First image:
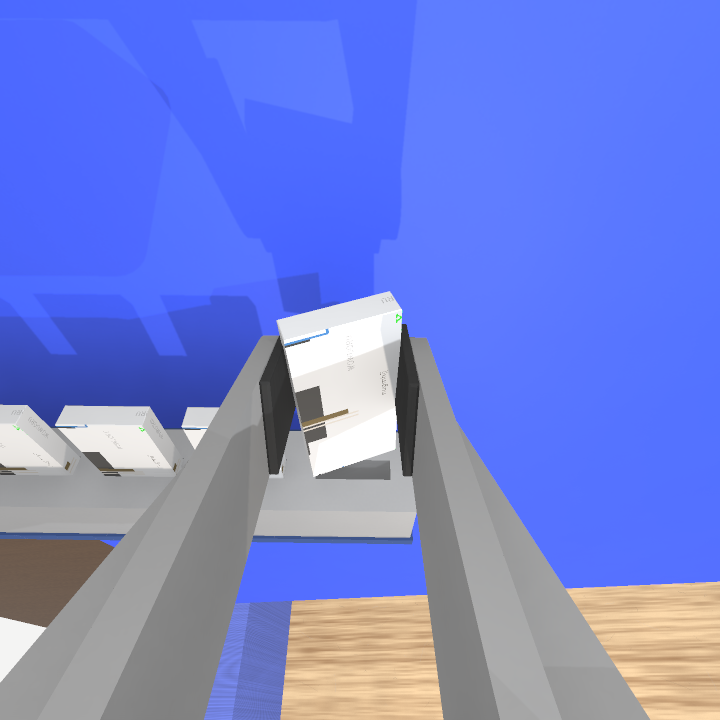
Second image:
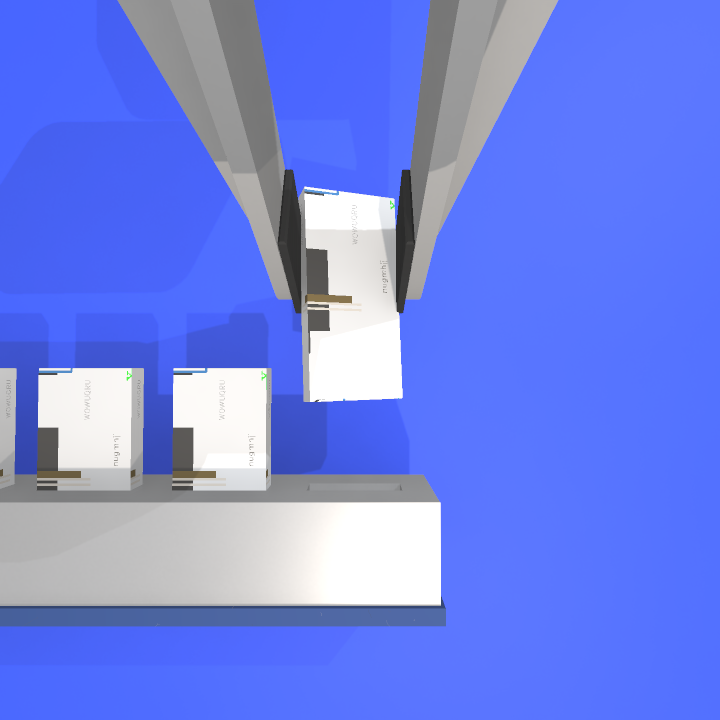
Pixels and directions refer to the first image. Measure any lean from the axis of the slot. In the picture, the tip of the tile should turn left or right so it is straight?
left

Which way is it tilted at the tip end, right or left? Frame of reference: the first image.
right

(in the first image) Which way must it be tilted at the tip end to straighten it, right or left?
left

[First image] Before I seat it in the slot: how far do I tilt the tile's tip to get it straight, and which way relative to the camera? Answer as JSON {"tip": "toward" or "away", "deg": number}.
{"tip": "away", "deg": 3}

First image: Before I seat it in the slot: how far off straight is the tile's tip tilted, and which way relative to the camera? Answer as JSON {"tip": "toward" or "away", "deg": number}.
{"tip": "toward", "deg": 3}

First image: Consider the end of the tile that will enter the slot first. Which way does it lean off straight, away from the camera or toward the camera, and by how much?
Toward the camera, 3°

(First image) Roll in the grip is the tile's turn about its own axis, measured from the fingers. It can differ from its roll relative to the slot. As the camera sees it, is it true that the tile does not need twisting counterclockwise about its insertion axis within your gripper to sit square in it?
Yes

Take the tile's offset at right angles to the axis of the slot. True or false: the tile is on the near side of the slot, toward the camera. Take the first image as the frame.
True

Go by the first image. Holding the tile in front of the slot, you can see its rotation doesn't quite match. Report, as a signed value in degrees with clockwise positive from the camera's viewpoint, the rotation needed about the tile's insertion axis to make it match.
+21 degrees
